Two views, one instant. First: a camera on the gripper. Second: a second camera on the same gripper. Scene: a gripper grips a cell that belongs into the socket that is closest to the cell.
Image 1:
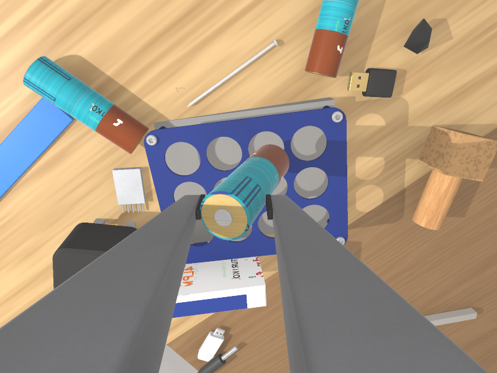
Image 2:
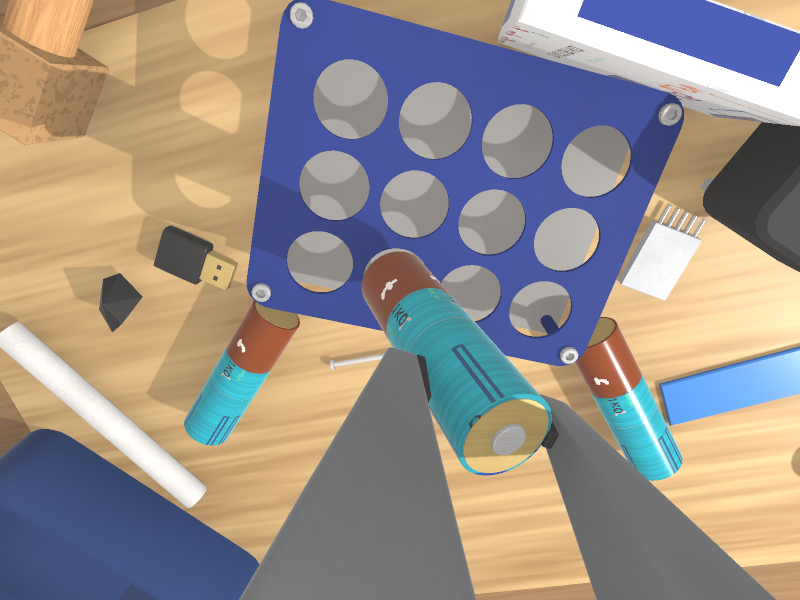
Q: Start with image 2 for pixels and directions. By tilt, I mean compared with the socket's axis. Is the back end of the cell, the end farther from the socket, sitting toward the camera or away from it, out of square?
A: Away from it
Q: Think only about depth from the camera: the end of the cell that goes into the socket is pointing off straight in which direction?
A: Toward the camera
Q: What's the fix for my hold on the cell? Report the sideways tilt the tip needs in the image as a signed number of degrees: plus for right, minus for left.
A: 18°
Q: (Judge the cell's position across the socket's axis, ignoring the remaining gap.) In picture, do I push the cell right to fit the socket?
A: Yes
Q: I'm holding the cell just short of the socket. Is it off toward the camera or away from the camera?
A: It's off toward the camera.
